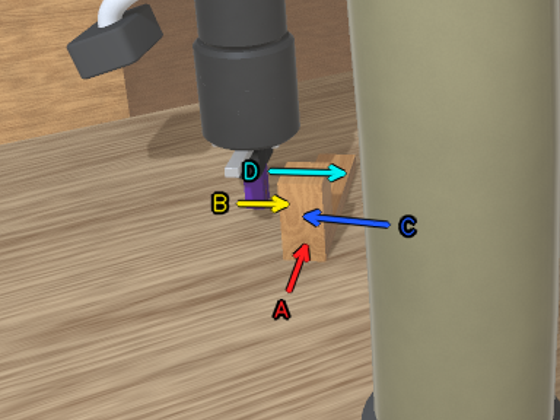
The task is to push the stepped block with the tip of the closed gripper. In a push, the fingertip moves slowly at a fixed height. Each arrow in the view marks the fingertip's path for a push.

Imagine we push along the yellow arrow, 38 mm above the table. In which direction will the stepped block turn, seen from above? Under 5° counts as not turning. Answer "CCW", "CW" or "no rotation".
CCW
